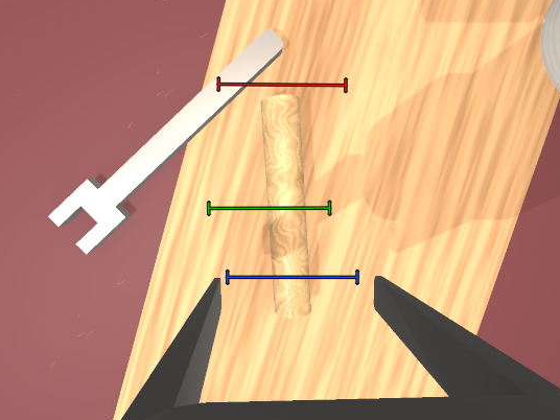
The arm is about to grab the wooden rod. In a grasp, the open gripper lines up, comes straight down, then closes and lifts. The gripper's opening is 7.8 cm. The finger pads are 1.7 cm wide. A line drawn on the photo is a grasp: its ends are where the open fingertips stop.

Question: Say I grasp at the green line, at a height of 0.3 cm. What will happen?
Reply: It's held firmly, and lifts cleanly.
